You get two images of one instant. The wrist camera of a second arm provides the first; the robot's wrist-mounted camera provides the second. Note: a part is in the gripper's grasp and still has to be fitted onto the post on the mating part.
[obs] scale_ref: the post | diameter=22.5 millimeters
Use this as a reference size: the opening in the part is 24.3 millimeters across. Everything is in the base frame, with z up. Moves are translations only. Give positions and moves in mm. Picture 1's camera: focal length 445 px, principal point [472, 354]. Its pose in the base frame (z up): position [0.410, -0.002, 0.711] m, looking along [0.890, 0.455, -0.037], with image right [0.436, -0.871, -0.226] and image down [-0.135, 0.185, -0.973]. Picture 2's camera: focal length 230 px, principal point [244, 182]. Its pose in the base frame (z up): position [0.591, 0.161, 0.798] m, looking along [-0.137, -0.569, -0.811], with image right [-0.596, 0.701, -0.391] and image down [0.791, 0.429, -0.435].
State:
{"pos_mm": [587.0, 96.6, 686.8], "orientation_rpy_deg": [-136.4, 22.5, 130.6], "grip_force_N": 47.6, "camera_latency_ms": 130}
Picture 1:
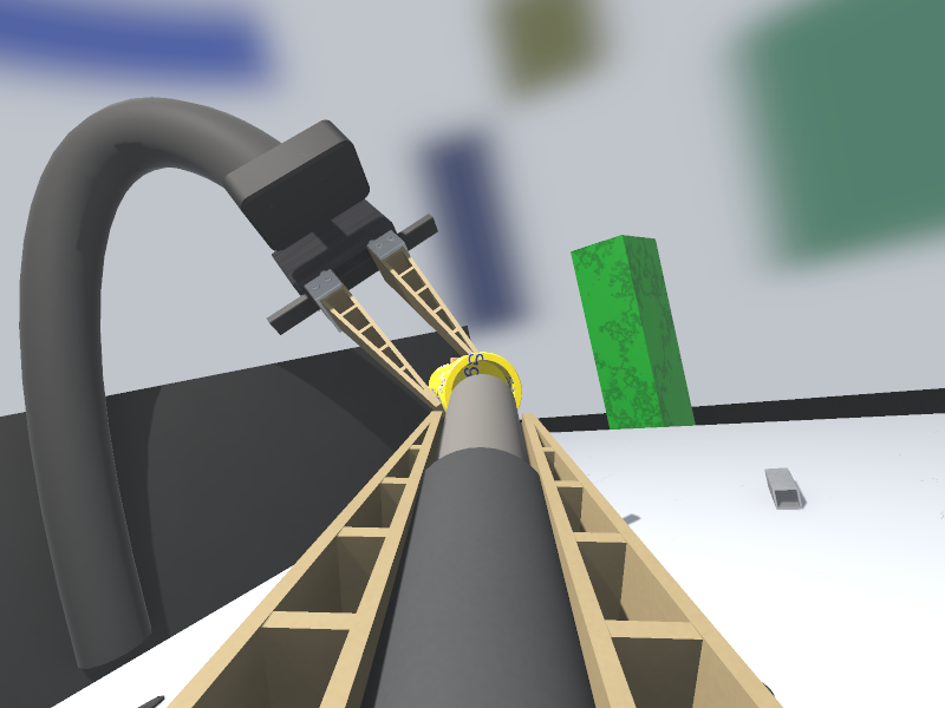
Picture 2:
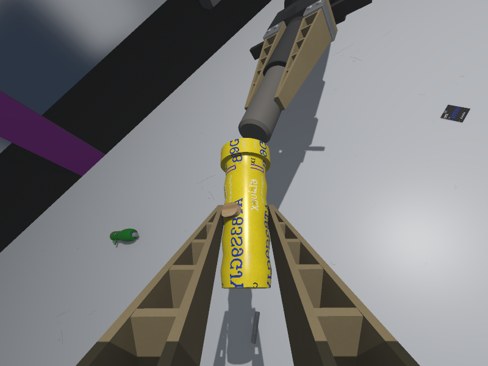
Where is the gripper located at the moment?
[587.0, 96.6, 686.8]
